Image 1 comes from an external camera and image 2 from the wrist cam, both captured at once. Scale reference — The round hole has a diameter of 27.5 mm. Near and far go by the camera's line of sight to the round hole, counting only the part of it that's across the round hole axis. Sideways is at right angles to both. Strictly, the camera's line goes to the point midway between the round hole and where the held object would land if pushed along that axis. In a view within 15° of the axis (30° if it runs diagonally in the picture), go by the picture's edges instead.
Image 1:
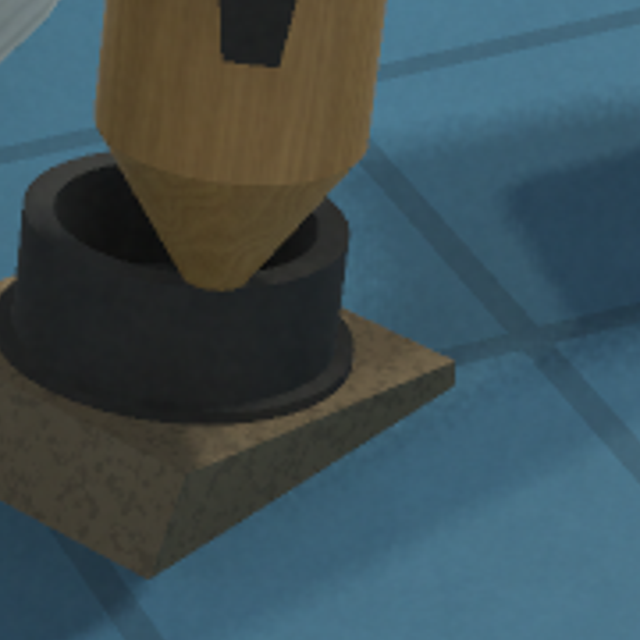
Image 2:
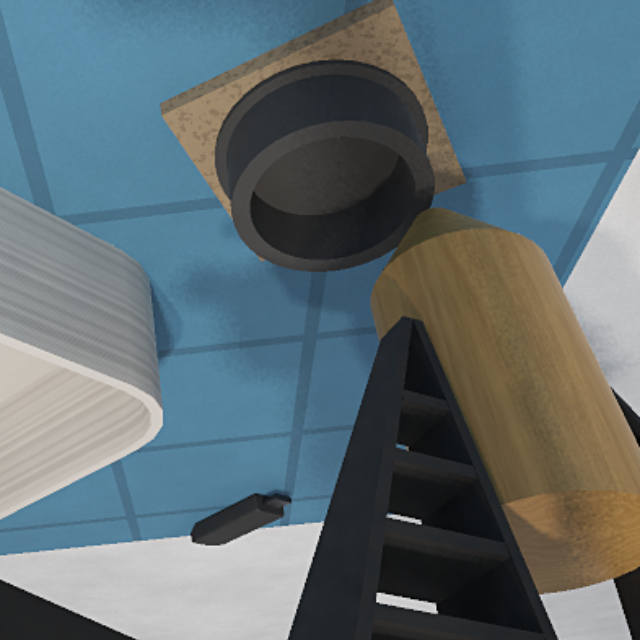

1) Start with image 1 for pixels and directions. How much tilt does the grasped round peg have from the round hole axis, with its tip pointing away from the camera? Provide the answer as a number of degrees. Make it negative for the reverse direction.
0
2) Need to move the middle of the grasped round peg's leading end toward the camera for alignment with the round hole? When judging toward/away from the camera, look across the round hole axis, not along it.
No
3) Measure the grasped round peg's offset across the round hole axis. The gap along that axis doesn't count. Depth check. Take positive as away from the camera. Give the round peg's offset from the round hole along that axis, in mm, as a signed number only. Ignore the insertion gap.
-17.2
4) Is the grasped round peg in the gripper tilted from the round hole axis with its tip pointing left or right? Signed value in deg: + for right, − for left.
0
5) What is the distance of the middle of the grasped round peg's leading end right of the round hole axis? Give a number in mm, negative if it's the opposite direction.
3.4
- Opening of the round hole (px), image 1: (186, 216)
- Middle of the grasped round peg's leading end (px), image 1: (213, 276)
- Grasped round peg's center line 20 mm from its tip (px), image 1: (235, 92)
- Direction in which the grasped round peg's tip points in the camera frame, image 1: [-0.08, 0.89, 0.45]
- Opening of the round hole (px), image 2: (331, 202)
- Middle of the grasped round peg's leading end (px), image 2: (433, 221)
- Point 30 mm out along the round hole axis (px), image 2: (364, 340)
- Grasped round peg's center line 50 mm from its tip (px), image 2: (529, 487)
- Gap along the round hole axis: 1.7 mm
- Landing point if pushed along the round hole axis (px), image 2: (430, 214)
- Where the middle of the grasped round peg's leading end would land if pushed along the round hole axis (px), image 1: (212, 291)
